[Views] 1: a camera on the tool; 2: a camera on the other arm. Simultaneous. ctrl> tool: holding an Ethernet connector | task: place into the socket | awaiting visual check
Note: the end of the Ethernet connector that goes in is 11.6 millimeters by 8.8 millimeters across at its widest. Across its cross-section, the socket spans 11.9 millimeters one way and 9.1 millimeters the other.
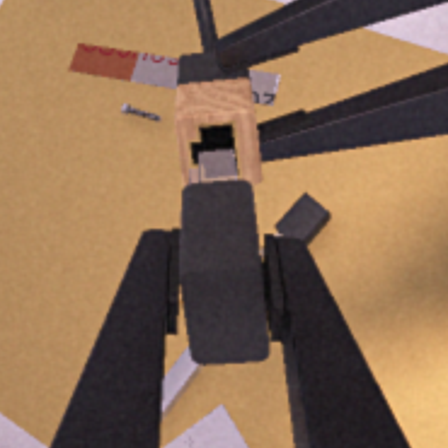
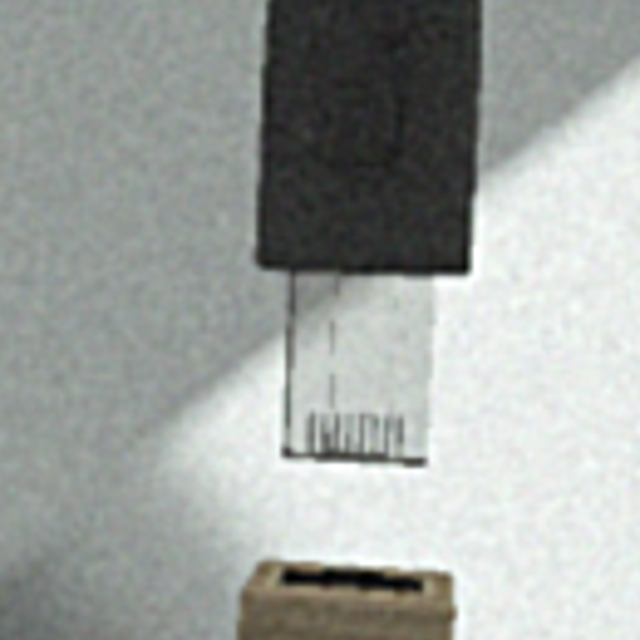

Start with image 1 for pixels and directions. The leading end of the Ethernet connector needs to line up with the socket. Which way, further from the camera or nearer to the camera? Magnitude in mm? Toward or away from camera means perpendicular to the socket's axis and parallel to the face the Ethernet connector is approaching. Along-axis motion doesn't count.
0 mm
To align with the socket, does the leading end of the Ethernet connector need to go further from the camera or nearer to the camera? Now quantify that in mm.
0 mm
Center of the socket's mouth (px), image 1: (218, 151)
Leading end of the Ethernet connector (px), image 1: (219, 177)
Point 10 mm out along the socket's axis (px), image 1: (219, 176)
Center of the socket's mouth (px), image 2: (351, 581)
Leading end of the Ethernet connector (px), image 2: (355, 459)
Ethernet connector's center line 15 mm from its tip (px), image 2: (364, 275)
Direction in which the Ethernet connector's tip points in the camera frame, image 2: [-0.04, 1.00, 0.06]
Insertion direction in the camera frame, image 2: [-0.04, 1.00, 0.06]
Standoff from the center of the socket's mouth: 10 mm
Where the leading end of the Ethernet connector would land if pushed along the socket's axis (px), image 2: (350, 581)
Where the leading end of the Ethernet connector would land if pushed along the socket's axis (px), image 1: (218, 151)
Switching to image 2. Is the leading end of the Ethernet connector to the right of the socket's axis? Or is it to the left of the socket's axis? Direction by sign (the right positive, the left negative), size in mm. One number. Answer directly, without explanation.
0
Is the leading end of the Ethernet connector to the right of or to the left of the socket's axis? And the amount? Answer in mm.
0 mm
